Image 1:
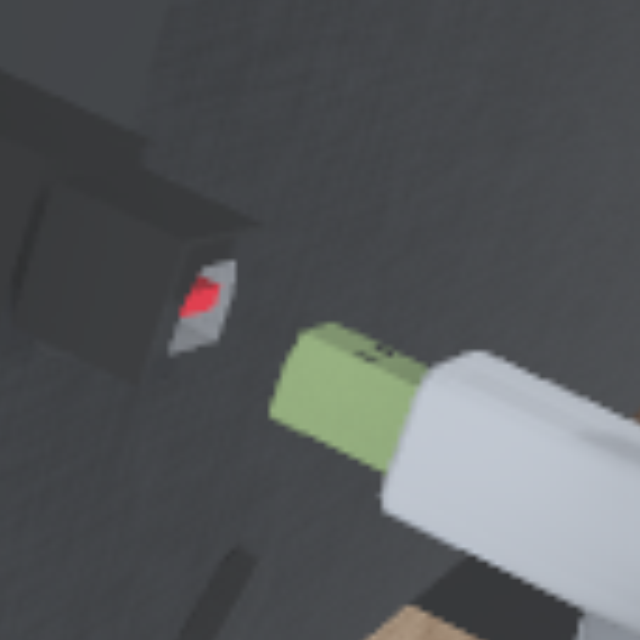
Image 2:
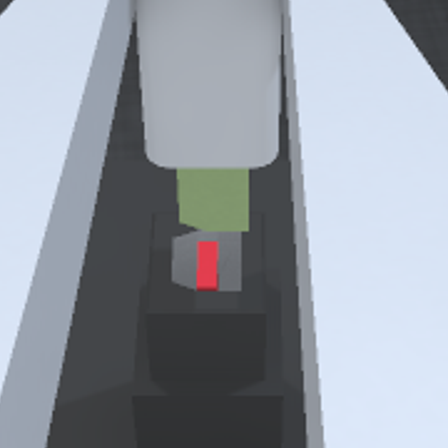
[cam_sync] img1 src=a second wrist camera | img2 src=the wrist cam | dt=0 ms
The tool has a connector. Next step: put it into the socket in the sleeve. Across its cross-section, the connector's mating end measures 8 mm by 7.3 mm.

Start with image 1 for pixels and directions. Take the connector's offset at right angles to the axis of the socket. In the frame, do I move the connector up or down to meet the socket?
up
